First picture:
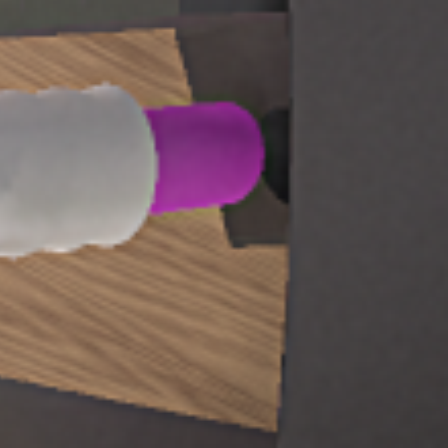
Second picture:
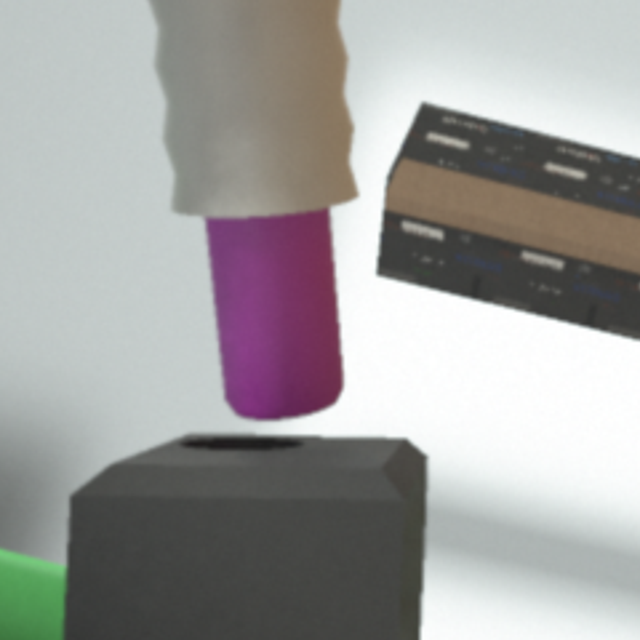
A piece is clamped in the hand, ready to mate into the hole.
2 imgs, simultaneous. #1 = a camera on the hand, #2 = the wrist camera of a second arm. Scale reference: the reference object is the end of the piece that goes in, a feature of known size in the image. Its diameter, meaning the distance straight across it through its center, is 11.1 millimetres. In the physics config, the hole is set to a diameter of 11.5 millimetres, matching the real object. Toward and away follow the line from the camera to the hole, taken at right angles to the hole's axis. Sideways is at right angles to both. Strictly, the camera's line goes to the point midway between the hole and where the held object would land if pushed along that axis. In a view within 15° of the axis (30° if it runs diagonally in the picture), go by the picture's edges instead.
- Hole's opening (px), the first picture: [289, 158]
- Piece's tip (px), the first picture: [233, 152]
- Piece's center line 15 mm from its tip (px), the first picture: [136, 162]
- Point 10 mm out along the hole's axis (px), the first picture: [226, 190]
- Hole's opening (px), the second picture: [243, 443]
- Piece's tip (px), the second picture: [287, 403]
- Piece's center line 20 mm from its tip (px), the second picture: [266, 195]
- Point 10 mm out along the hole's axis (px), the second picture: [248, 340]
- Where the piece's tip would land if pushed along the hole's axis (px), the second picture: [285, 447]
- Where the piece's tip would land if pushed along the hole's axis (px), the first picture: [259, 139]
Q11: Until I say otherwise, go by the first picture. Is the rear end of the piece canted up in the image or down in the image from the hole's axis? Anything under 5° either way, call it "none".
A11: Up
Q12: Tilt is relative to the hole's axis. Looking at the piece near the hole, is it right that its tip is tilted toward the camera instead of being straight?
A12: No
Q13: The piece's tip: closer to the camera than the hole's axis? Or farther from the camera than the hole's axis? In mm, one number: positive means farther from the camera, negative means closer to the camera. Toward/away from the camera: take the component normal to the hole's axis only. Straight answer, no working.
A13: 3.8
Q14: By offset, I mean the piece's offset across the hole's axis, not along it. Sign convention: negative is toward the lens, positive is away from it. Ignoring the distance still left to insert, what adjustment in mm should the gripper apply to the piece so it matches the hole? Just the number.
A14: -3.8
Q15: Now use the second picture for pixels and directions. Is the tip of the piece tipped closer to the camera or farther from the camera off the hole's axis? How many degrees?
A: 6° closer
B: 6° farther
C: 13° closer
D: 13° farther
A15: D
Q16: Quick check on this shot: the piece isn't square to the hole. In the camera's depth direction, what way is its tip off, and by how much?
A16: Away from the camera, 13°
